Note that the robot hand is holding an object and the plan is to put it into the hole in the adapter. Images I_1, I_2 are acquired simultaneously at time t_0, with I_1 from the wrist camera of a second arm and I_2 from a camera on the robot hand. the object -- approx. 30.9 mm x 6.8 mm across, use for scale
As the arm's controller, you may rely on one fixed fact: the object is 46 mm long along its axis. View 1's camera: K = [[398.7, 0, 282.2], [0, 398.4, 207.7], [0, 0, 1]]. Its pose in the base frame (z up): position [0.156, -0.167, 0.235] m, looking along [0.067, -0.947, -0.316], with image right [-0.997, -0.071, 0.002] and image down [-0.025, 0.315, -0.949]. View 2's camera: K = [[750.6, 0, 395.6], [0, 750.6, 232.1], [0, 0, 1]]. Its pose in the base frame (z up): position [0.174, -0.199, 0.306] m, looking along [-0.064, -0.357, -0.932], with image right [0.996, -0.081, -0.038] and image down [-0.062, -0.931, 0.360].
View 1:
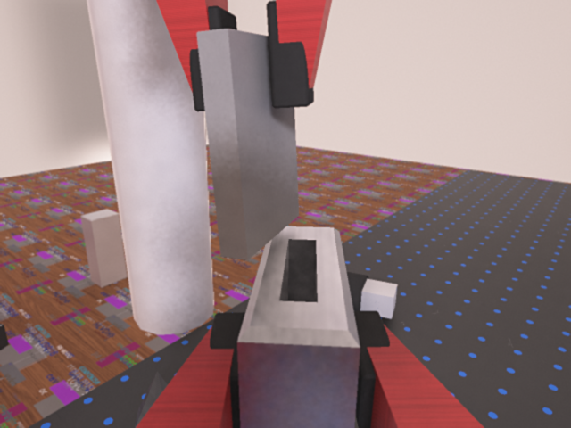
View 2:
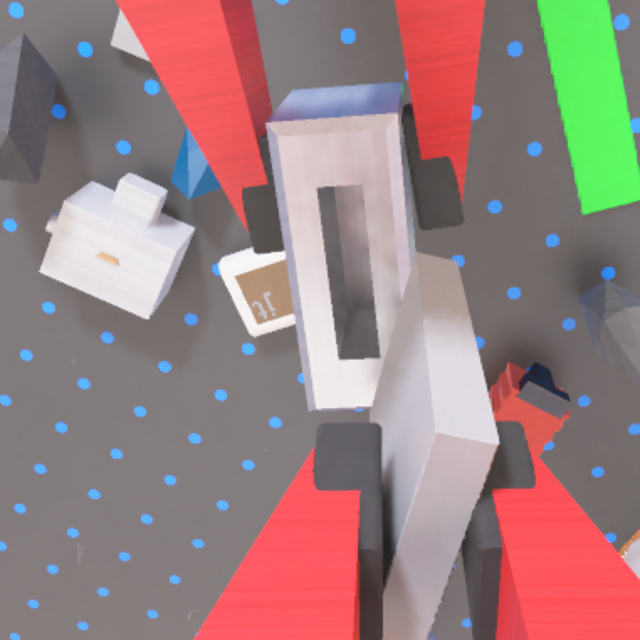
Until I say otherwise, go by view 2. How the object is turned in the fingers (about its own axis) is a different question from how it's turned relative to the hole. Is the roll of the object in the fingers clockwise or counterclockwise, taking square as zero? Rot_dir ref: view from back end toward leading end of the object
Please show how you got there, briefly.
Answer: Across its leading end, its midline runs from [391, 335] to [431, 344]
Square in the fingers, that would run from [390, 340] to [431, 339]
So it's rolled about 14° clockwise
Final answer: clockwise

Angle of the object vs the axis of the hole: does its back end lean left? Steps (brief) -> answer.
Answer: Leading end at [411, 339]
30 mm back along its center line: [420, 457]
If it were straight, that would be at [407, 458]
The difference has a component of 12.3 px right
At about 7.83 px/mm, that's 12.3 / 7.83 = 1.6 mm
Its back end leans asin(1.6 / 30) = 3° that way, so its leading end points left
Final answer: no

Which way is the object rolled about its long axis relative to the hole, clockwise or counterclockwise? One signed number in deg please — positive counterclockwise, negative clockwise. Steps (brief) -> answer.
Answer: Across its leading end, its midline runs from [391, 335] to [431, 344]
Matched to the hole, that would run from [390, 341] to [431, 338]
So it's rolled about 19° clockwise
Final answer: -19

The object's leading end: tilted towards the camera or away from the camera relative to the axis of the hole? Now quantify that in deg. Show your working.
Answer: Leading end at [411, 339]
30 mm back along its center line: [420, 457]
If it were straight, that would be at [407, 458]
The difference has a component of 2.8 px towards the camera
At about 6.4 px/mm, that's 2.8 / 6.4 = 0.4 mm
Its back end leans asin(0.4 / 30) = 1° that way, so its leading end points away from the camera
Final answer: away, 1°

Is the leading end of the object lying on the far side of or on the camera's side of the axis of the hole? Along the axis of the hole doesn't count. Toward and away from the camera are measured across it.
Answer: far side

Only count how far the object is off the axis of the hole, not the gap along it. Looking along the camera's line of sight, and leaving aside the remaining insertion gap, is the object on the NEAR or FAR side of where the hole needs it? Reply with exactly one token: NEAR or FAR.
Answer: FAR

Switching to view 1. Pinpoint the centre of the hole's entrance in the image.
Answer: [300, 265]

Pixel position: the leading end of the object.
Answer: [264, 234]

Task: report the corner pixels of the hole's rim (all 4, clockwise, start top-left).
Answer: [288, 239], [316, 239], [317, 302], [279, 301]

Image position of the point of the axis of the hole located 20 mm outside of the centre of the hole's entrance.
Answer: [302, 179]

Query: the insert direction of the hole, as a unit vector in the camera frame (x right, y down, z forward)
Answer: [0.00, 0.95, 0.30]

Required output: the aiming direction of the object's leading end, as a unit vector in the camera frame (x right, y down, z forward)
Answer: [0.05, 0.95, 0.30]

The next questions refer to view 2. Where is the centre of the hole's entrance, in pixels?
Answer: [349, 276]

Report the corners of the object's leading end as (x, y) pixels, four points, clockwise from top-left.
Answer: [415, 251], [457, 260], [407, 420], [369, 412]

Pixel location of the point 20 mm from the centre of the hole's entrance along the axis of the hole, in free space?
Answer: [336, 337]

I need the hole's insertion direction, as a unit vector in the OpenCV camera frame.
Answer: [0.04, -0.37, 0.93]

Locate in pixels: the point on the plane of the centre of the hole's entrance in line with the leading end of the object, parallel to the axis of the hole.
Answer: [411, 330]

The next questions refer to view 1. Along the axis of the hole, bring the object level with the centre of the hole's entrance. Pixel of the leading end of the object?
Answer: [264, 246]

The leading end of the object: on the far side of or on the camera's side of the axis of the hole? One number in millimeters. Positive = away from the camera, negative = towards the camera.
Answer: 11.3

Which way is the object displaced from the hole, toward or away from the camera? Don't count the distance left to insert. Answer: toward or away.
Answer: away
